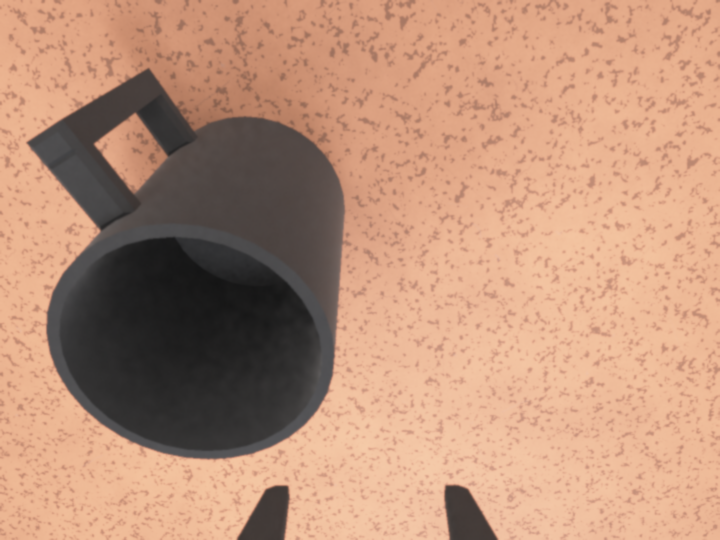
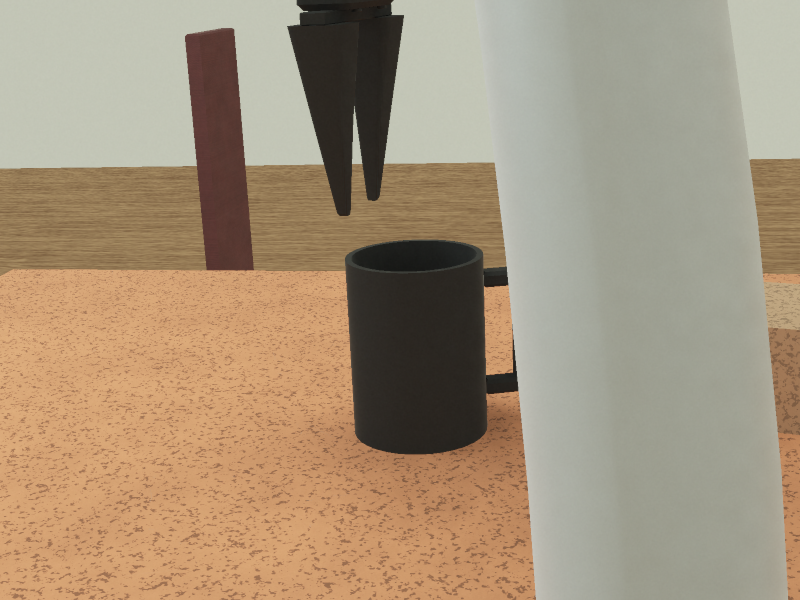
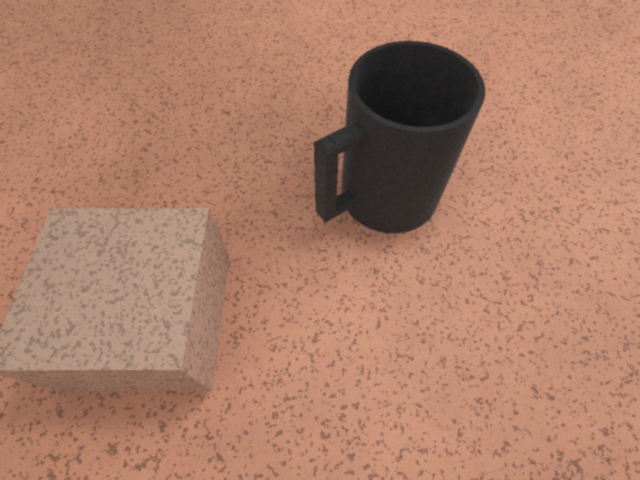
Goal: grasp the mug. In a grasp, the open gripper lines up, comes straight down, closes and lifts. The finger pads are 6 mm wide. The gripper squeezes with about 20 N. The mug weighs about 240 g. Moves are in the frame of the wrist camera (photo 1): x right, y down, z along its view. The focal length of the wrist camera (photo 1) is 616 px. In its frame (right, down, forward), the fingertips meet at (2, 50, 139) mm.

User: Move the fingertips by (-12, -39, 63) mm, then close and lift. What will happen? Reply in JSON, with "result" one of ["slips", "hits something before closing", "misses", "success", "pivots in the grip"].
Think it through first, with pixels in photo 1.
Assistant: Open fingertips: (276, 305) and (382, 305)
Their height above the table: 66 mm
Way in: clear.
The fingers overlap it by 36 mm from their tips.
Width at the pads: 4 mm
Once gripped, the pads press on it head-on.
Weight: about 240 g
Center of mass: (222, 243), 41 mm horizontally from the middle of where it's gripped
The pads can hold that.
Answer: {"result": "success"}

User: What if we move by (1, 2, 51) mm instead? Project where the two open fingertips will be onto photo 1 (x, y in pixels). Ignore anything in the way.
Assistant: (310, 437) and (424, 437)

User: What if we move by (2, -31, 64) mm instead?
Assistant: (319, 328) and (425, 328)
